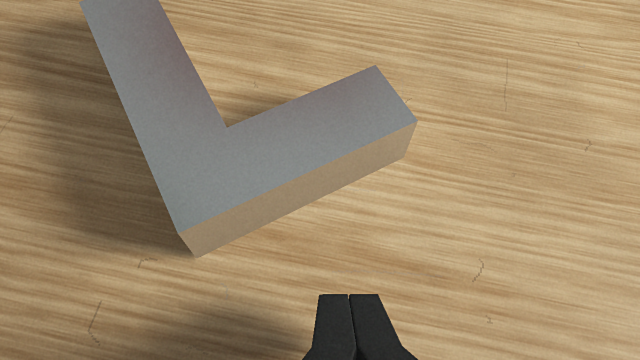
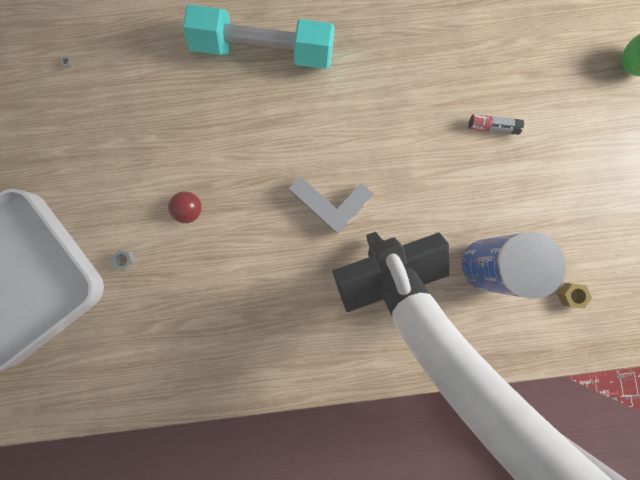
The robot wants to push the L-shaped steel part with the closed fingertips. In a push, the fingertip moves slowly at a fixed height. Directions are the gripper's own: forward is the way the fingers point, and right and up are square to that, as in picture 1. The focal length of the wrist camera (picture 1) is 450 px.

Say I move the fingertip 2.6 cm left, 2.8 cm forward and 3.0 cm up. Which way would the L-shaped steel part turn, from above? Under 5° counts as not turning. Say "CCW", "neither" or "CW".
neither

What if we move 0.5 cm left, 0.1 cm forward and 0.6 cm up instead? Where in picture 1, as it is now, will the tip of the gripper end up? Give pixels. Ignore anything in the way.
[327, 297]

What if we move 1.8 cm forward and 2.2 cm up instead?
[344, 214]
